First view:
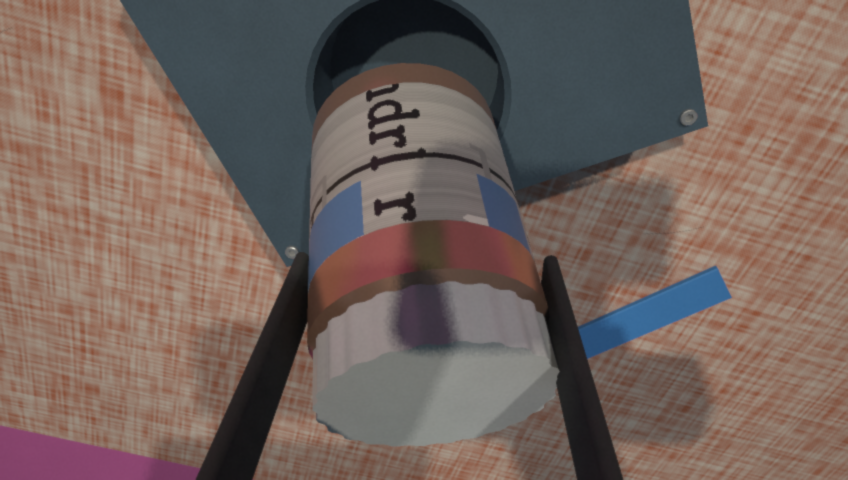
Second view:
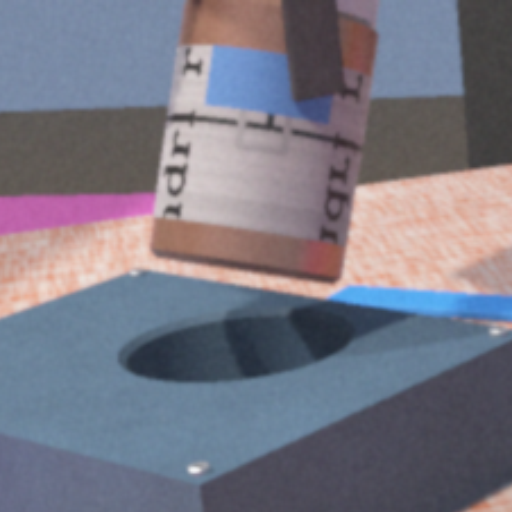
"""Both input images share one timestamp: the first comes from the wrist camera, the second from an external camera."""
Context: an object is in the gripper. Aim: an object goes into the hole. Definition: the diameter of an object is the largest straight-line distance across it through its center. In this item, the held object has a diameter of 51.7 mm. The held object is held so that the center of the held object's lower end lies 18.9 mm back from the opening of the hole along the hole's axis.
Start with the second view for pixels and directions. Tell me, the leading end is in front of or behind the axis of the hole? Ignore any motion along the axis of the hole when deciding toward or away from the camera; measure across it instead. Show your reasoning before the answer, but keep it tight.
The second view: leading end at (244, 271), hole at (236, 343)
The first view: leading end at (403, 137), hole at (407, 101)
Let g be the gap along the axis, d the offset away from the second view's camera, and s the offset to the right in the second view
s ≈ 4.5 mm
In the second view it looks 18.5 mm out along the axis: 0.96 g + 0.29 d = 18.5
In the first view it looks 1.1 mm across the axis (right is positive): 0.99 d - 0.13 s = 1.1
Solving: g = 18.8 mm, d = 1.7 mm
Answer: behind

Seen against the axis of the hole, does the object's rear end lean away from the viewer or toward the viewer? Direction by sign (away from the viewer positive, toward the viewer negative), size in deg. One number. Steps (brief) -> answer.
If it were straight, the object would be seen about 75° from end-on
It's seen about 91° from end-on
Its rear end leans 91 - 75 = 16° away from the viewer, so its leading end points toward the viewer
Answer: 16

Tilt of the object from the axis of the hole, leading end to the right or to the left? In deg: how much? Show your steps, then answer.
Leading end at (244, 271)
50 mm back along its center line: (272, 81)
If it were straight, that would be at (222, 82)
The difference has a component of 51.4 px to the right
At about 3.86 px/mm, that's 51.4 / 3.86 = 13.3 mm
Its rear end leans asin(13.3 / 50) = 15° that way, so its leading end points to the left
Answer: left, 15 deg

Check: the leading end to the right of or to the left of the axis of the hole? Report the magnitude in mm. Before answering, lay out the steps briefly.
Leading end at (244, 271), hole at (236, 343)
Gap along the axis ≈ 18.9 mm
Pushed straight in, it lands at (253, 339)
Its miss has a component of 16.9 px to the right
Scale that way ≈ 3.72 px/mm
Offset = 16.9 / 3.72 = 4.5 mm
Answer: right, 4.5 mm
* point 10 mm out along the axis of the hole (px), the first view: (405, 111)
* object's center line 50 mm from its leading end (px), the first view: (422, 279)
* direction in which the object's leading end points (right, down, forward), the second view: [-0.15, 0.98, 0.11]
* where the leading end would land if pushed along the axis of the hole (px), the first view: (408, 116)

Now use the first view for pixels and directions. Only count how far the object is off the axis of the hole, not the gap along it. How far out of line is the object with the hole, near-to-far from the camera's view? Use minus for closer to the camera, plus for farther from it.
+4.7 mm

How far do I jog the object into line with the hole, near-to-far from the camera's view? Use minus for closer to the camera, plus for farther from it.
-4.7 mm
